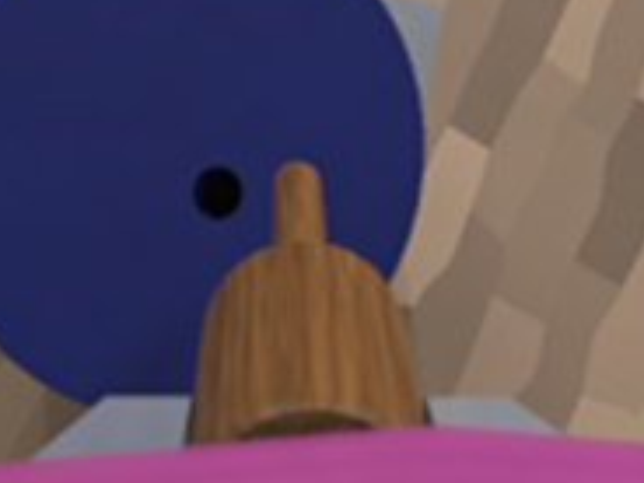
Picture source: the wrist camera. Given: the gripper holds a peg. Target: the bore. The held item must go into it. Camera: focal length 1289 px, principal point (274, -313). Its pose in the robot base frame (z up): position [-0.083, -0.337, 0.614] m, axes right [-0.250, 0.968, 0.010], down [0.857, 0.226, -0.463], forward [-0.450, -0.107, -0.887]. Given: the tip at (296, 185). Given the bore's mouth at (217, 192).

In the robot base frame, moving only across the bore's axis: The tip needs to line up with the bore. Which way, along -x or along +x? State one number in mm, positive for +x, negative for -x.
2.5
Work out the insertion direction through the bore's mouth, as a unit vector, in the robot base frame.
[-0.08, 0.00, -1.00]
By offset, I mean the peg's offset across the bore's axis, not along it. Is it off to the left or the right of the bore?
right
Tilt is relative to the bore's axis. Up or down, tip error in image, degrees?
Up 23.2°
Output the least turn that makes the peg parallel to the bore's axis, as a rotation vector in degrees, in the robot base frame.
[6, -22, 0]
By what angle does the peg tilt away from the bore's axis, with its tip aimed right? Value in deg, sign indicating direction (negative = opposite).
-0.5
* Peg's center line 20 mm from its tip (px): (300, 273)
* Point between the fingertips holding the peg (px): (307, 423)
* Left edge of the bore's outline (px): (192, 192)
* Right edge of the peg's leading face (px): (320, 185)
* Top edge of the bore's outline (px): (218, 165)
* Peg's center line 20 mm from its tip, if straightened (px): (298, 176)
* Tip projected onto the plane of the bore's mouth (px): (296, 188)
